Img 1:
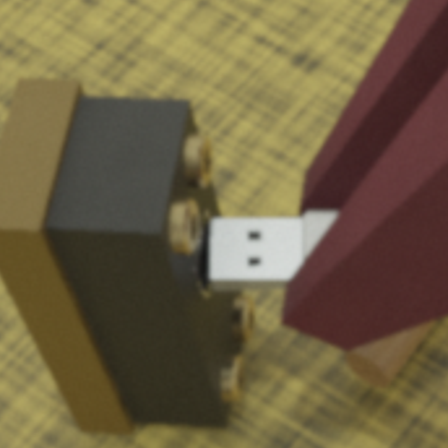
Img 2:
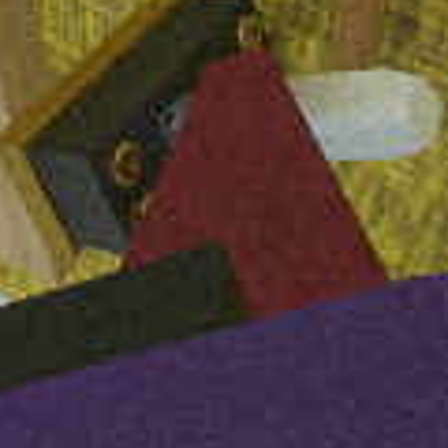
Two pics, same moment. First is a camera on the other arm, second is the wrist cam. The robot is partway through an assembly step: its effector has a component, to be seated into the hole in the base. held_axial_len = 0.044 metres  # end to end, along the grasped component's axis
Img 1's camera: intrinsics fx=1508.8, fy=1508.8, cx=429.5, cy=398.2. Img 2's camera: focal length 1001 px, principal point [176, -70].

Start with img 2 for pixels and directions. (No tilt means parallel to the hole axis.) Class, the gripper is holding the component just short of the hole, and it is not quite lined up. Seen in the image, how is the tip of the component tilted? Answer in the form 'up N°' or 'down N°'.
down 8°

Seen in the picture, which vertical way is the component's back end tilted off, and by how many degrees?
Up, 8°

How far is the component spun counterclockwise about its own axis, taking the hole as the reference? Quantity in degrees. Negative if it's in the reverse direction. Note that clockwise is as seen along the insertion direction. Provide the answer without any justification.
14

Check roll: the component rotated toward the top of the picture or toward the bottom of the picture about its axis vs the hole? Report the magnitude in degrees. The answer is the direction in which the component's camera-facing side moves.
down, 14°

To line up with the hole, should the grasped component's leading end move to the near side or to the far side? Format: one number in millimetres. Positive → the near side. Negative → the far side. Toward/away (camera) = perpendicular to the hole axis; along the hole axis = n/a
0.0
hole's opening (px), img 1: [206, 258]
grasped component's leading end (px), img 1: [212, 258]
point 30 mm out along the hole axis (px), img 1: [436, 269]
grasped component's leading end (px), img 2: [188, 125]
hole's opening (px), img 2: [185, 125]
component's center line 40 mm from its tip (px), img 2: [402, 113]
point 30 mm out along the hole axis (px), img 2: [338, 146]
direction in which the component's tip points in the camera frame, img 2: [-0.74, 0.17, 0.65]
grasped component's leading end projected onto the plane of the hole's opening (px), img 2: [185, 124]
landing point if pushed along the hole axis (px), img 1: [206, 258]
